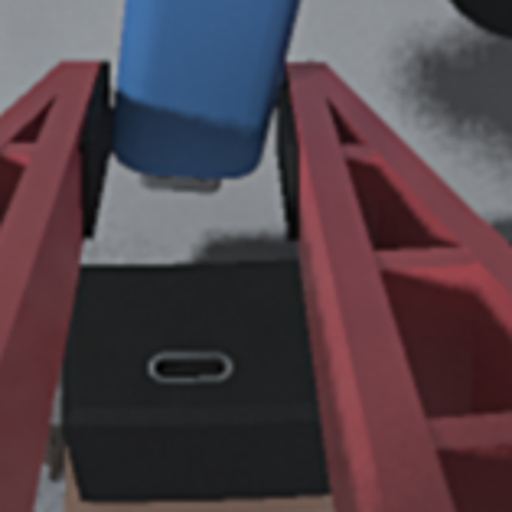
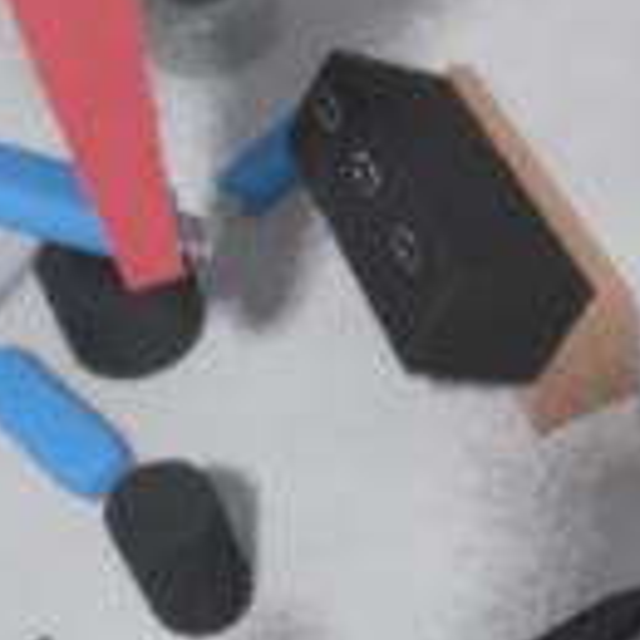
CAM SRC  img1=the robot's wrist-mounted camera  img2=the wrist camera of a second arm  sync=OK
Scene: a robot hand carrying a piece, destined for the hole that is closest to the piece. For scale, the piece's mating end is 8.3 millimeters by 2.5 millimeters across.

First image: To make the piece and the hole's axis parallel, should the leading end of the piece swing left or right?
Right

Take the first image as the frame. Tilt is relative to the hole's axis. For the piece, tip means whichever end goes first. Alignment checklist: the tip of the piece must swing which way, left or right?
right

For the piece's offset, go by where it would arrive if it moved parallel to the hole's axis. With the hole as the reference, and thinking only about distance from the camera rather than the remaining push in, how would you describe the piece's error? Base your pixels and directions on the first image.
Further from the camera than the target

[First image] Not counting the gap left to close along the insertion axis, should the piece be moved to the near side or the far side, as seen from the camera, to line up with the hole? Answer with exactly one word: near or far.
near

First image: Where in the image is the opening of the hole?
[190, 367]

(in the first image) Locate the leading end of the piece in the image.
[179, 183]

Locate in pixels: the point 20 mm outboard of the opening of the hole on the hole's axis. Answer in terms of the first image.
[186, 292]

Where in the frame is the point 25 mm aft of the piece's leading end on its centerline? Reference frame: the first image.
[205, 35]

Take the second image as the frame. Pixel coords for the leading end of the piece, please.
[210, 237]

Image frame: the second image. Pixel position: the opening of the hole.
[406, 246]

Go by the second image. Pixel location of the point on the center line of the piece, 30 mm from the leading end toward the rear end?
[35, 193]

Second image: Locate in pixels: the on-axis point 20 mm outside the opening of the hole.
[307, 231]

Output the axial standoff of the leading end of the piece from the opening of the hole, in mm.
36.5 mm

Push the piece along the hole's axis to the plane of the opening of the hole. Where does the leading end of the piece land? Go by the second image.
[396, 265]

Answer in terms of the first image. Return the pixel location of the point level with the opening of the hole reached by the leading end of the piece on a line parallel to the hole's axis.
[187, 338]

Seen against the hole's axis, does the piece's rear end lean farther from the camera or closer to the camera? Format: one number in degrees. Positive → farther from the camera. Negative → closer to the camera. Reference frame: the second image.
5
